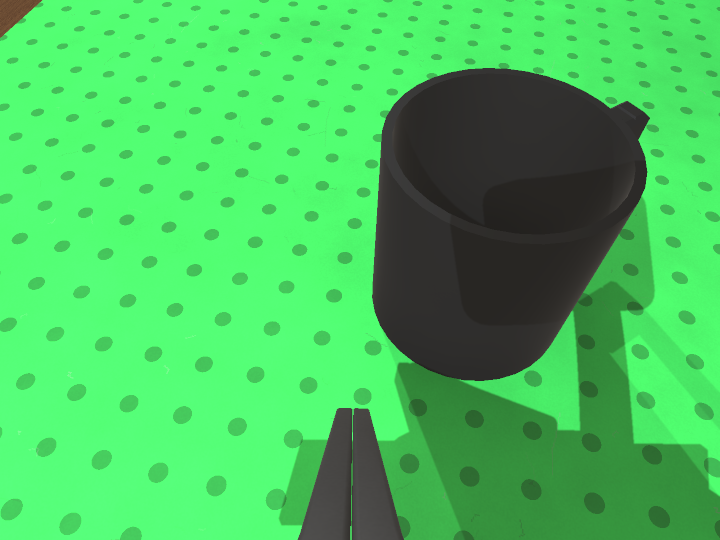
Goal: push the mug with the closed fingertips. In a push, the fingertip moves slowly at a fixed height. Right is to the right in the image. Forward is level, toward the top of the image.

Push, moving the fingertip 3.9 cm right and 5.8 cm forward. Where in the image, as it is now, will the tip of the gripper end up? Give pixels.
[469, 252]

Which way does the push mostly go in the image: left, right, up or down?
up

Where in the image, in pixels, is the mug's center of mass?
[492, 237]

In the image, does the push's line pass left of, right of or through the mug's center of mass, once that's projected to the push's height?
Through it

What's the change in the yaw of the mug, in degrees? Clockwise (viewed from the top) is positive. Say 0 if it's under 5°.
0

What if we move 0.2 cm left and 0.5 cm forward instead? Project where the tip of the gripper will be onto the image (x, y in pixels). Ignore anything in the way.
[347, 398]

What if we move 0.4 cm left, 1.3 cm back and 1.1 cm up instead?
[335, 448]
